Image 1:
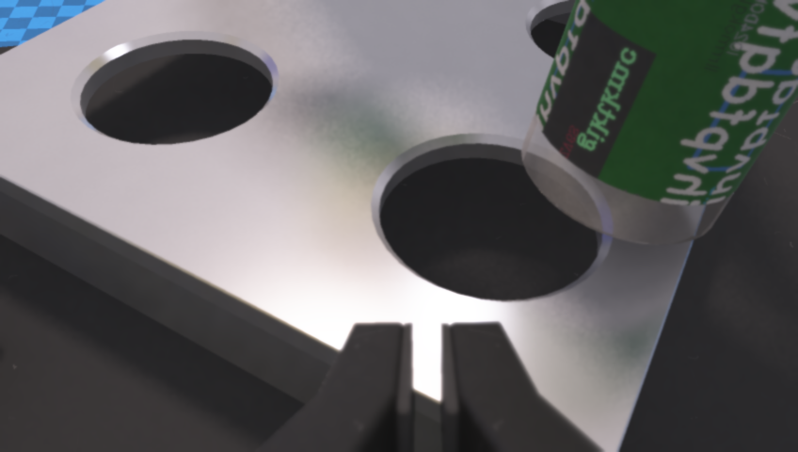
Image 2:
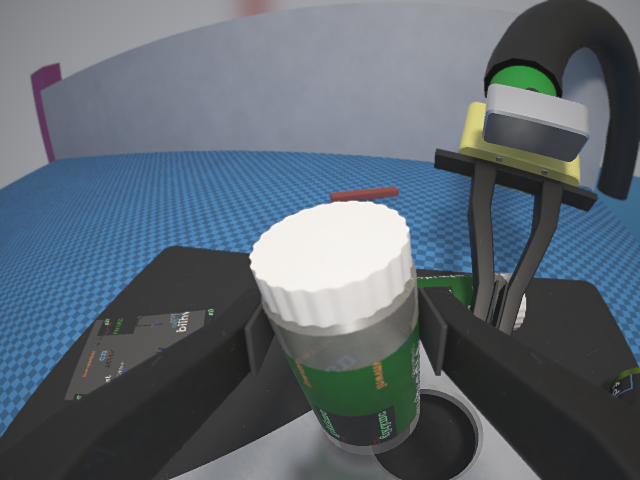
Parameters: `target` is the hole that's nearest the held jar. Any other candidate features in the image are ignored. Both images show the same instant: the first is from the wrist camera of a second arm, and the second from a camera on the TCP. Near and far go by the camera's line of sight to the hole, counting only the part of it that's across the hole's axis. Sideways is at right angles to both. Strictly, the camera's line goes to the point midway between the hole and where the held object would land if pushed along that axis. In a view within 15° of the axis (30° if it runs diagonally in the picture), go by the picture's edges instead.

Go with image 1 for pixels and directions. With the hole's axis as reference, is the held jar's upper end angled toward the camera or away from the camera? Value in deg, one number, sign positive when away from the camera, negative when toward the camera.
7

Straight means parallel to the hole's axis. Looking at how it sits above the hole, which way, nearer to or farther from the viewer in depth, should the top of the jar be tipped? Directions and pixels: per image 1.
Toward the viewer

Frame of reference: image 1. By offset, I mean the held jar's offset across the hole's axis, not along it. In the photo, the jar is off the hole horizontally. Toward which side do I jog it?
The left side

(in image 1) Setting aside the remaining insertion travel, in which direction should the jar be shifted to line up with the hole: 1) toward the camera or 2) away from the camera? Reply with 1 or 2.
1

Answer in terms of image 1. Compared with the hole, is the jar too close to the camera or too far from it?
Too far

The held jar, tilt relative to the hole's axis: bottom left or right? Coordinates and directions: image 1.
Left

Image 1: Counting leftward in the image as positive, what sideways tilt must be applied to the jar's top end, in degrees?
7°
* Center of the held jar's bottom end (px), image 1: (614, 182)
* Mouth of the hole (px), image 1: (491, 207)
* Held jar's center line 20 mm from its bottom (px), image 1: (649, 112)
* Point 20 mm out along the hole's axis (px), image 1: (502, 143)
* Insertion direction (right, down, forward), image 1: [-0.04, 0.70, 0.71]
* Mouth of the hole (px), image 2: (426, 431)
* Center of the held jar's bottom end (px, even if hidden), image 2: (370, 411)
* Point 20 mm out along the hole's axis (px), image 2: (434, 412)
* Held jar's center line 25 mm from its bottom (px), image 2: (363, 385)
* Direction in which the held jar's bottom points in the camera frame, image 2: [0.20, 0.83, 0.52]
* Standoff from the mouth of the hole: 8 mm
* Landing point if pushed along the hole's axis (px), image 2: (369, 418)
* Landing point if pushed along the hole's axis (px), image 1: (606, 204)
